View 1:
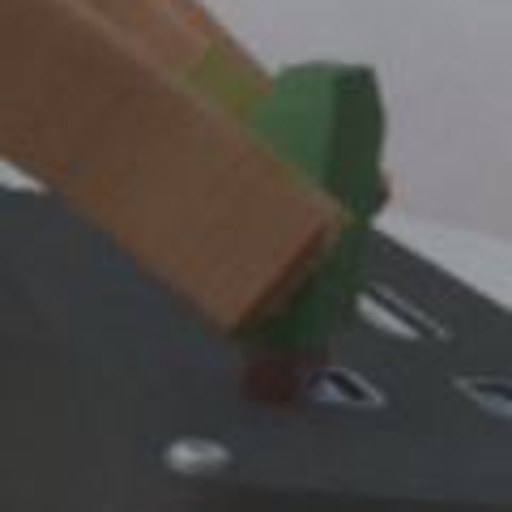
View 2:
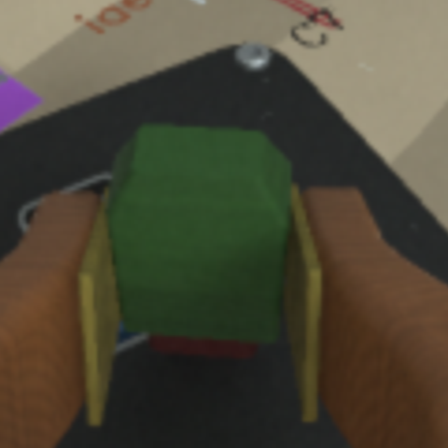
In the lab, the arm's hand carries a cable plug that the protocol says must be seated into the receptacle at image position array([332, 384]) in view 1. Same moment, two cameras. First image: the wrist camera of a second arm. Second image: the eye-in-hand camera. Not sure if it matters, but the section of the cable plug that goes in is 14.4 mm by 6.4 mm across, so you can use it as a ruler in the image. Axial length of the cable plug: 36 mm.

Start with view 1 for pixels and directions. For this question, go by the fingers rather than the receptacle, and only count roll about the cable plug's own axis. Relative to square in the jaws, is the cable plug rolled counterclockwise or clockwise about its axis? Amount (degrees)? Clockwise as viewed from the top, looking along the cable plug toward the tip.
6° clockwise
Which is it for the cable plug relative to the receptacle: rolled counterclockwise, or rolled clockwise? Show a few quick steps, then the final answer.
Across its tip, its midline runs from (254,384) to (309,394)
Matched to the receptacle, that would run from (254,388) to (309,390)
So it's rolled about 34° clockwise
Final answer: clockwise
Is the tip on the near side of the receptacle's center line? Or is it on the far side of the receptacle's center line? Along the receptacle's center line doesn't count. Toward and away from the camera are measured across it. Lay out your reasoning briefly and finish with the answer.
View 1: tip at (281,389), receptacle at (332,384)
View 2: tip at (204,335), receptacle at (138,312)
Let g be the gap along the axis, d the offset away from view 1's camera, and s the offset to the right in view 1
s ≈ -5.5 mm
In view 1 it looks -1.5 mm out along the axis: 0.98 g + 0.22 d = -1.5
In view 2 it looks 8.1 mm across the axis (right is positive): -1.0 d - 0.03 s = 8.1
Solving: g = 0.3 mm, d = -7.9 mm
Final answer: near side
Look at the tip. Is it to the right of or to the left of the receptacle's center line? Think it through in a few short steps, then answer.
Tip at (281,389), receptacle at (332,384)
Gap along the axis ≈ 0.3 mm
Pushed straight in, it lands at (281,392)
Its miss has a component of 49.1 px left
Scale that way ≈ 8.89 px/mm
Offset = 49.1 / 8.89 = 5.5 mm
Final answer: left
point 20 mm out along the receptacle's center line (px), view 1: (366,214)
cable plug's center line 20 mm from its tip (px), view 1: (306,214)
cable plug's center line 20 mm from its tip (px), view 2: (201,243)
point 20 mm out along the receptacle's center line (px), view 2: (124,215)
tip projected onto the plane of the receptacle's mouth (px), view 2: (204,336)
